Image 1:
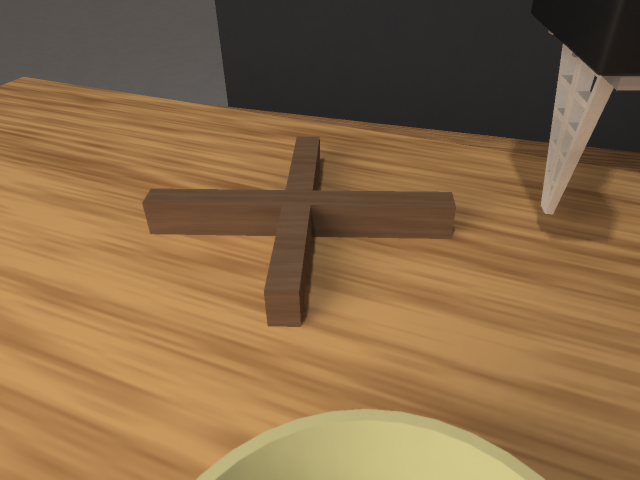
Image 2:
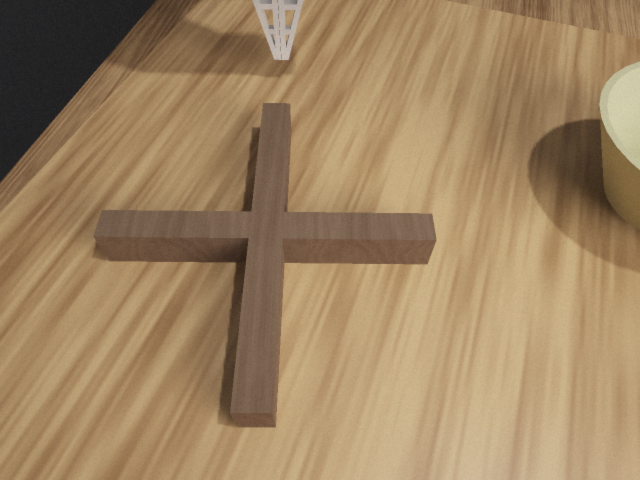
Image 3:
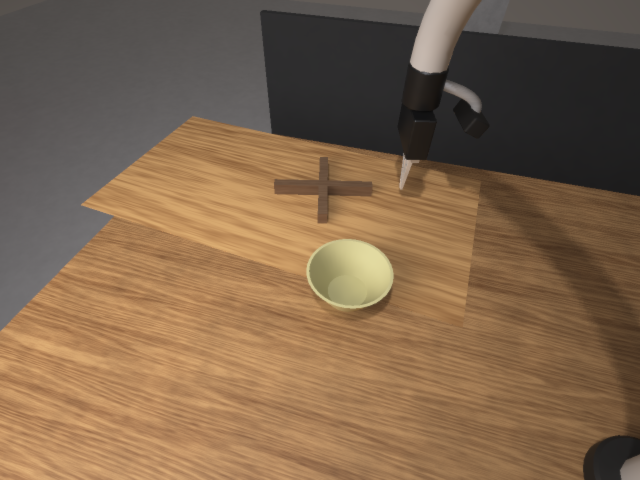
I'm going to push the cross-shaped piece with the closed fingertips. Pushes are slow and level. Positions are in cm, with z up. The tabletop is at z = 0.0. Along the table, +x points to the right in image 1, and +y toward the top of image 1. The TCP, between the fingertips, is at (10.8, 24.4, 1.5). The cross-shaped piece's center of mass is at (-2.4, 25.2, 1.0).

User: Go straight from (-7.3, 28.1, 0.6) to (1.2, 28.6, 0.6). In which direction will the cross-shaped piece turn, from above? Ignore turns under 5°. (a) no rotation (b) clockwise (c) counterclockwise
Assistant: b
